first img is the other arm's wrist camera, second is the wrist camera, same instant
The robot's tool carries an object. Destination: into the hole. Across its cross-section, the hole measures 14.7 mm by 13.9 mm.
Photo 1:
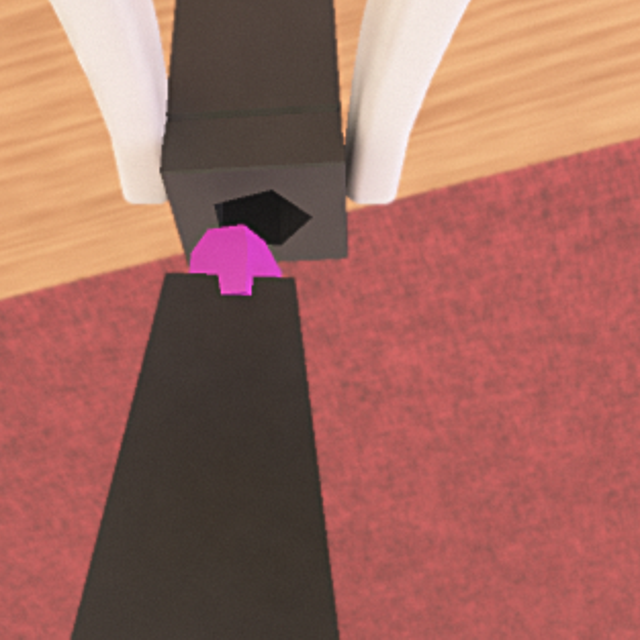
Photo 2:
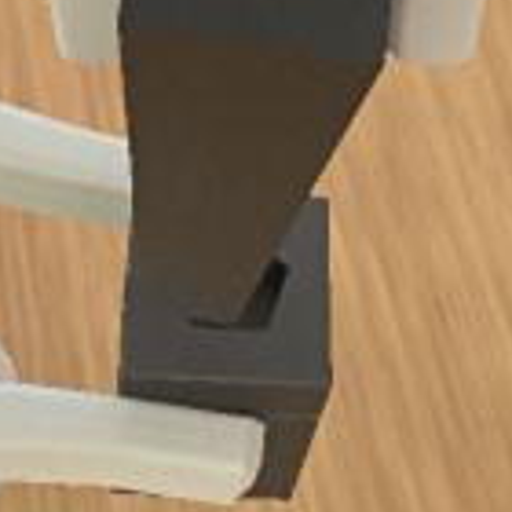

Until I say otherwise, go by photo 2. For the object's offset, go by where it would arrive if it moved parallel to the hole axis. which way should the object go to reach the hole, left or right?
right

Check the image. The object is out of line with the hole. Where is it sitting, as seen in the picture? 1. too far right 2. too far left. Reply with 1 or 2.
2

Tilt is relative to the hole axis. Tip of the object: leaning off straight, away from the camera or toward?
Away

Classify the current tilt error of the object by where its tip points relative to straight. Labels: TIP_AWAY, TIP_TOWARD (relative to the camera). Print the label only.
TIP_AWAY

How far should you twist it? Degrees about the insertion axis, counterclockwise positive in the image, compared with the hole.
+6.9

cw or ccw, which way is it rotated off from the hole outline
cw

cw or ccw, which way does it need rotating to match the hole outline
ccw

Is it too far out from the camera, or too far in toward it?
Too far in toward the camera, 3.9 mm.
